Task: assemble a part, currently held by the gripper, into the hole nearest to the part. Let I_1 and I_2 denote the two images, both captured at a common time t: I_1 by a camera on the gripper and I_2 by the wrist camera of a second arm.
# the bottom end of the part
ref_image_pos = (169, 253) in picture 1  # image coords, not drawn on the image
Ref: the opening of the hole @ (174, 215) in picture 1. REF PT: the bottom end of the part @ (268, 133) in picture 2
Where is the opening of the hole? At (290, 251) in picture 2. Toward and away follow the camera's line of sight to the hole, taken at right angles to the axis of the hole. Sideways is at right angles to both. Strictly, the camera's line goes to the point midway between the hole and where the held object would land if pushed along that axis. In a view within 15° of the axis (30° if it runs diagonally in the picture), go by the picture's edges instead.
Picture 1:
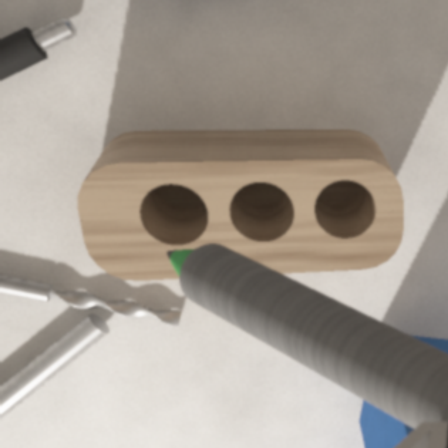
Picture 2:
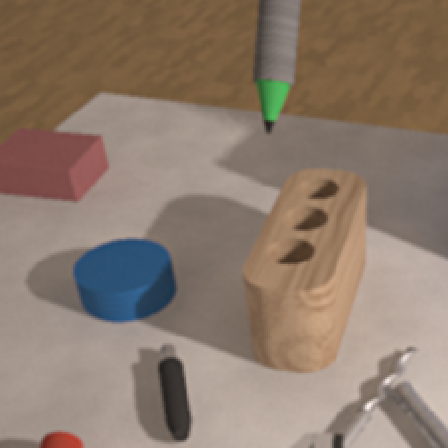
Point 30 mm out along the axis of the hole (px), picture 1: (164, 253)
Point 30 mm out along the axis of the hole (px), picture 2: (285, 179)
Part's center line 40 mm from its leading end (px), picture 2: (278, 10)
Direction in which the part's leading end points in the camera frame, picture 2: [-0.10, 0.99, 0.14]
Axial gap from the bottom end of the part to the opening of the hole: 45.1 mm
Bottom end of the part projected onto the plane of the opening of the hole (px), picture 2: (278, 245)
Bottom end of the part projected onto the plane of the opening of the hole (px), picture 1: (183, 195)

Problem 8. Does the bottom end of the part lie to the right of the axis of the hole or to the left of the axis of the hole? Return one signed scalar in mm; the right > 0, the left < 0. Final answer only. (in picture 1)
1.0

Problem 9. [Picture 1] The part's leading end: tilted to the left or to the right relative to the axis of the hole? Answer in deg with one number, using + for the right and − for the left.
-32

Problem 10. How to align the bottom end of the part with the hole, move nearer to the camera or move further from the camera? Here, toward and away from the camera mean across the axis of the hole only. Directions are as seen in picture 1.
Further

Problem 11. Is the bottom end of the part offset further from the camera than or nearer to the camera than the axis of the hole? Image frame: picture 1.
Nearer

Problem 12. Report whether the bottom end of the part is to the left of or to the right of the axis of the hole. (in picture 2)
Left

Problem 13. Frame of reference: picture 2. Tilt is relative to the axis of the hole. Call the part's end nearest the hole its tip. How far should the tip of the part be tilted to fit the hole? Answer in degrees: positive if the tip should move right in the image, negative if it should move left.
+10°
